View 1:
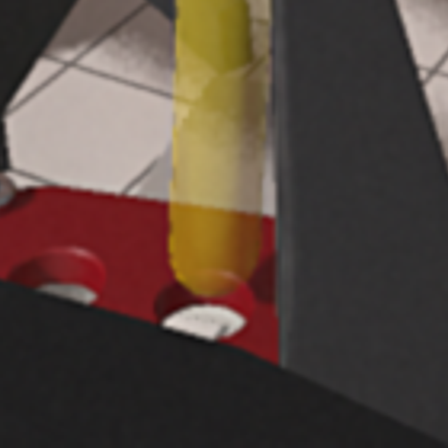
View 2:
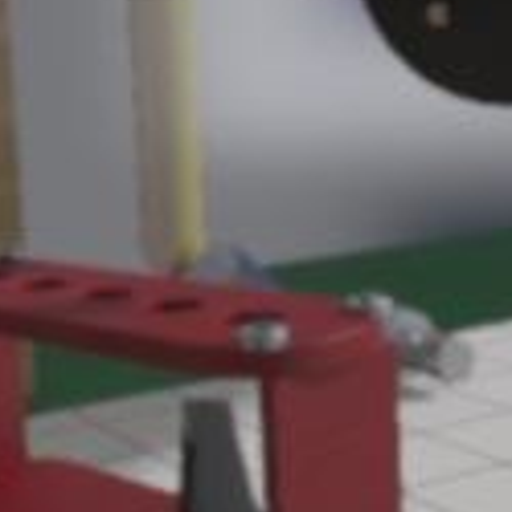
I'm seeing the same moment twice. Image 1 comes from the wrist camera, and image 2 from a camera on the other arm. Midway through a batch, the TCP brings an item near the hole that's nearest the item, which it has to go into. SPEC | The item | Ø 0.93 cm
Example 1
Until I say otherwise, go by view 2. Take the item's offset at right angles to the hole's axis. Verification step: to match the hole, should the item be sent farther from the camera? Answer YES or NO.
NO

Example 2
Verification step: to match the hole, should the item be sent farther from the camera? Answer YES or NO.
NO

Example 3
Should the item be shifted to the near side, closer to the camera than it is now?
Yes
